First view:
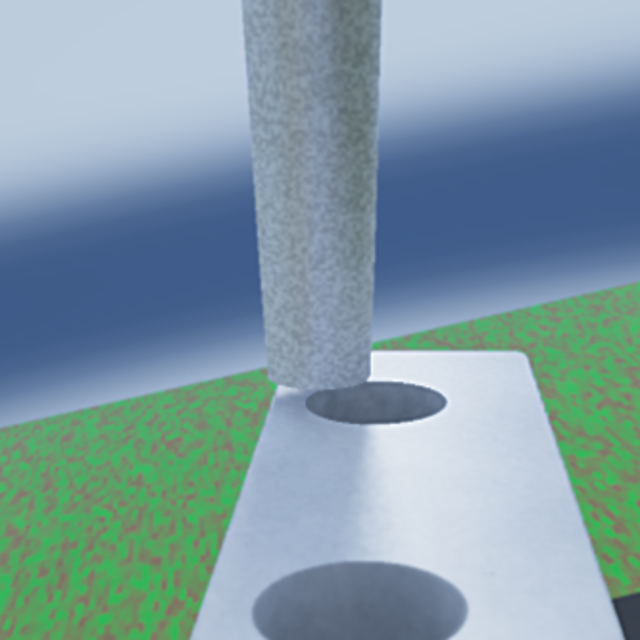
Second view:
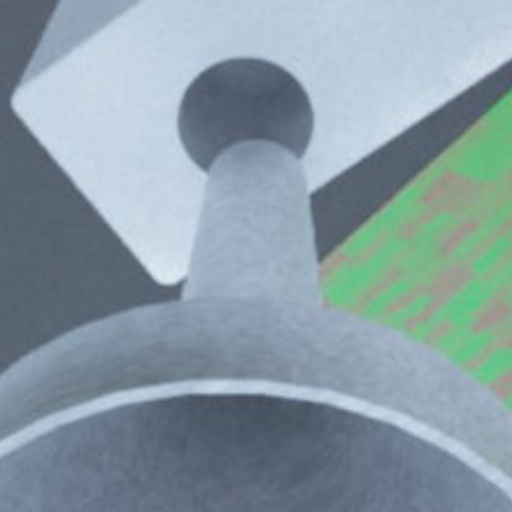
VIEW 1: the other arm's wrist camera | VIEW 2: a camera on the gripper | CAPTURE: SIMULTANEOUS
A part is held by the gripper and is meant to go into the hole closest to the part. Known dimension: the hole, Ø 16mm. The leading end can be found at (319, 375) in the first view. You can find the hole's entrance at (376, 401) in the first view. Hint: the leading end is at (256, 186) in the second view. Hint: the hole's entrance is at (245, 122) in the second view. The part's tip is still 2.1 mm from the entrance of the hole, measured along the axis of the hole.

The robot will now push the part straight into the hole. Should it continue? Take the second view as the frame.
Not yet. Move the part 1 mm left and 7 mm toward the camera. Then push it straight in.
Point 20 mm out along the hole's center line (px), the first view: (374, 220)
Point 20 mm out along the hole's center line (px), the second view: (243, 190)
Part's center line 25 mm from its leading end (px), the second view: (252, 285)
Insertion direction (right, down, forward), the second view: [0.02, -0.30, 0.95]
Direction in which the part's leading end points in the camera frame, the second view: [0.03, -0.30, 0.95]
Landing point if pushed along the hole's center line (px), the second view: (256, 179)
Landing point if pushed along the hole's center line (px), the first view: (320, 393)
